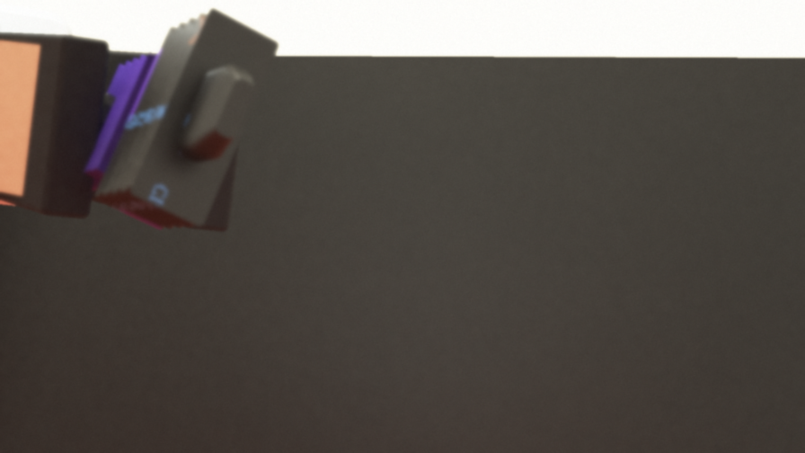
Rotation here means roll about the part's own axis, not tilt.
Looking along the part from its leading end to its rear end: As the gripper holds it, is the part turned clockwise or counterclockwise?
Clockwise
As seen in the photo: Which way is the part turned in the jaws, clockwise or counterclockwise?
Clockwise
